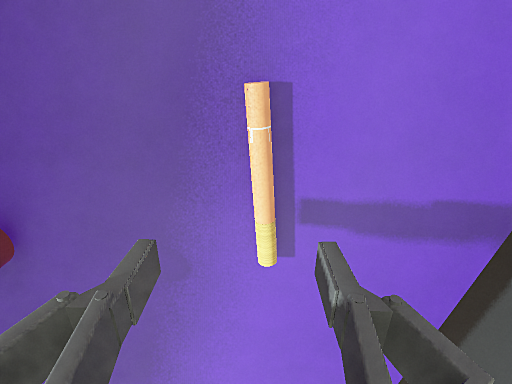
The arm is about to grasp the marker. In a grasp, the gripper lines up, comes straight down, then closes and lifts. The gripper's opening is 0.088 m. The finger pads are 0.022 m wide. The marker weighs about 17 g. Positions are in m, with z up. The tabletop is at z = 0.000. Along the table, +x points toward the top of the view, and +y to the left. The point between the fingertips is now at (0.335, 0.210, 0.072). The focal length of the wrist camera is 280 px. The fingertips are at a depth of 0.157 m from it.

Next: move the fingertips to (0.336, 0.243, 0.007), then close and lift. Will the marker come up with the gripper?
No.
